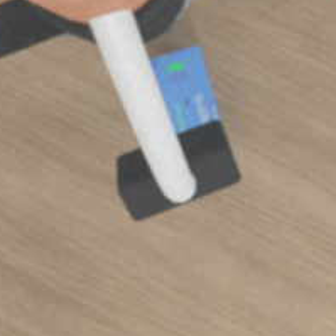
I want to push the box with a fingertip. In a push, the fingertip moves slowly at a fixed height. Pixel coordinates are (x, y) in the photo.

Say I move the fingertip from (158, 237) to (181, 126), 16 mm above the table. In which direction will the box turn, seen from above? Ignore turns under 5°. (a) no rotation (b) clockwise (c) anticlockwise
a

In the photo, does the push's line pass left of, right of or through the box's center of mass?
Through it
